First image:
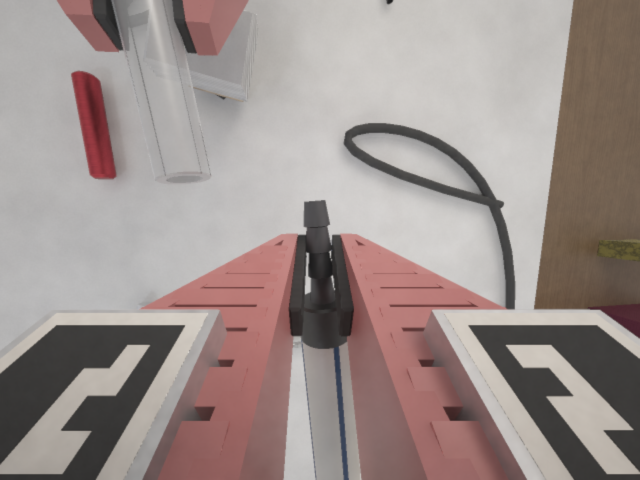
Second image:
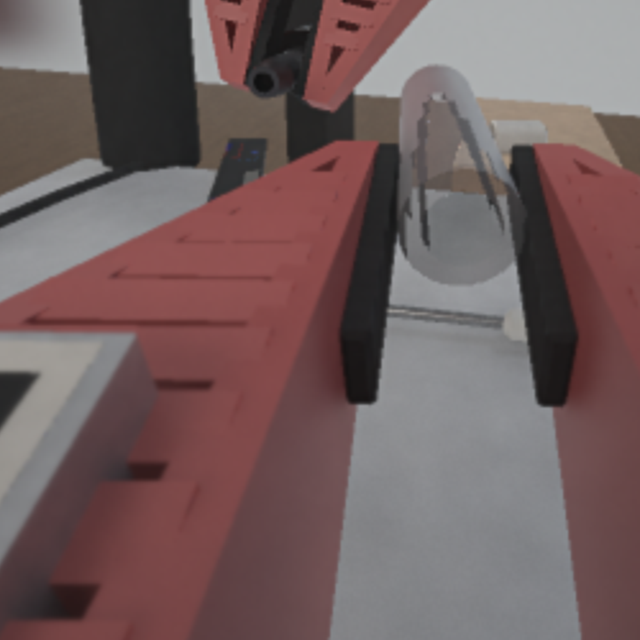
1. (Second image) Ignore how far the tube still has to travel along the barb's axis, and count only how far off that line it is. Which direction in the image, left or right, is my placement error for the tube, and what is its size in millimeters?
Right, 29.1 mm

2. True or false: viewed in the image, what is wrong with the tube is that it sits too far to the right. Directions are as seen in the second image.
True

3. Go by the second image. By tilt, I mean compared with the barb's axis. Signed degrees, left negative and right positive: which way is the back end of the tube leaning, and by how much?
+4°

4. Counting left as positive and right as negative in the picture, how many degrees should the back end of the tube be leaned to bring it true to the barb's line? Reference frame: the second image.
4°

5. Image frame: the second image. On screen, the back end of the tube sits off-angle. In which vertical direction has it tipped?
Down

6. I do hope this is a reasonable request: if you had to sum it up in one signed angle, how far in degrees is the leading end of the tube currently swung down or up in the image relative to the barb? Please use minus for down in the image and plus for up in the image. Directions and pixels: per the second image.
+4°

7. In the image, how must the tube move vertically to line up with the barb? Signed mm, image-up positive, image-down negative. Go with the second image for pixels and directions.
+1.6 mm

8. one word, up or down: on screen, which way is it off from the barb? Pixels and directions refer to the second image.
down

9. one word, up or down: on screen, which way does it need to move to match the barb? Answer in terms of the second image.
up
